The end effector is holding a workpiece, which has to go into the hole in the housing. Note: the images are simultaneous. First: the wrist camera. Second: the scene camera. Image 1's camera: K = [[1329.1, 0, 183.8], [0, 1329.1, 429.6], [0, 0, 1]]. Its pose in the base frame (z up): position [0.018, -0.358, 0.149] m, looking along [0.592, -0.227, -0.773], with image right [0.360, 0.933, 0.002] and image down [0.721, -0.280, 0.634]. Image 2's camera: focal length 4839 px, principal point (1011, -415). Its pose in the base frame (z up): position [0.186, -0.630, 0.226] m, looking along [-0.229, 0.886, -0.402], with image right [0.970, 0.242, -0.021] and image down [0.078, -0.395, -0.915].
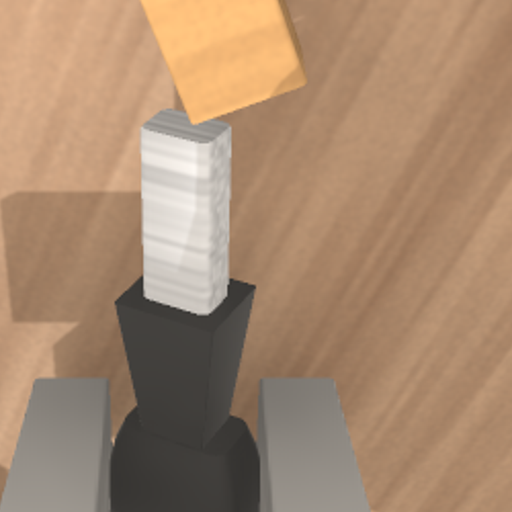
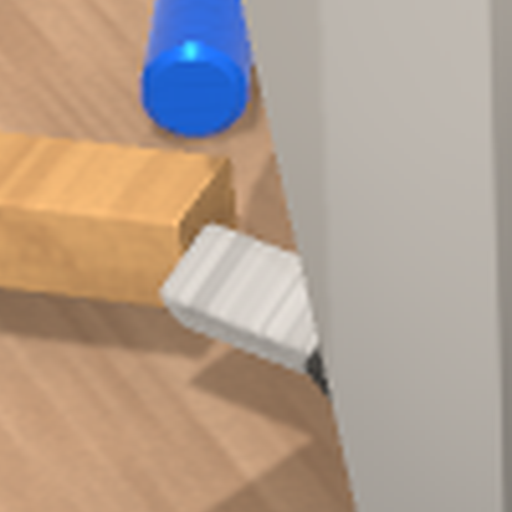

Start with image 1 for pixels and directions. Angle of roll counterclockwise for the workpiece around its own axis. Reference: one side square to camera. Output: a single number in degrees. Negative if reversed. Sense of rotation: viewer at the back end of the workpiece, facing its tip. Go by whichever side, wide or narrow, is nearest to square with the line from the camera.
28.6

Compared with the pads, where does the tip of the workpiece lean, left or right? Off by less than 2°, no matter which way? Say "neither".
neither

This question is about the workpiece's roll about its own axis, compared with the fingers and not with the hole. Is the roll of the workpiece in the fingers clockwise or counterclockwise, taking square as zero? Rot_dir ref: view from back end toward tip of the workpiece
Counterclockwise

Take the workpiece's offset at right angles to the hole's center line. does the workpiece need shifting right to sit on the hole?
yes

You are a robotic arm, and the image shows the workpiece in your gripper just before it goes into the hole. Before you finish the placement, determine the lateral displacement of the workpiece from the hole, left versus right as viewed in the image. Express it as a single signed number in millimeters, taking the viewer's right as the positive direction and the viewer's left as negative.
-5.4 mm

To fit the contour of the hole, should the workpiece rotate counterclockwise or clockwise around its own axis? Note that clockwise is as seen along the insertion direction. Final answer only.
Clockwise
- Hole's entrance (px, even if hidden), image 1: (246, 84)
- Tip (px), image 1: (185, 125)
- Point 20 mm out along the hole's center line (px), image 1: (325, 291)
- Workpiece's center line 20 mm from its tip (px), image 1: (185, 339)
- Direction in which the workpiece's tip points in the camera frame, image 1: [0.00, -0.78, -0.63]
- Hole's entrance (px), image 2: (209, 233)
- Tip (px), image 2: (196, 273)
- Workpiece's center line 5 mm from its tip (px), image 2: (251, 295)
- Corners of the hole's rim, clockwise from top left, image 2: (225, 179), (230, 237), (193, 287), (187, 229)
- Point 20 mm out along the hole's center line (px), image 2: (488, 266)
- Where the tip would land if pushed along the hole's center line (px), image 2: (177, 271)
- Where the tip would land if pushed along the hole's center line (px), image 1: (179, 110)

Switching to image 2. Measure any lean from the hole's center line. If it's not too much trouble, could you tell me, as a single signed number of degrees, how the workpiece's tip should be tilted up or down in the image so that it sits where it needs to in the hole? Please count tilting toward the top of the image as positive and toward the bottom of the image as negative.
-11.0°

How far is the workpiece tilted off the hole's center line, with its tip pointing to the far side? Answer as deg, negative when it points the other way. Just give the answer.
18.1
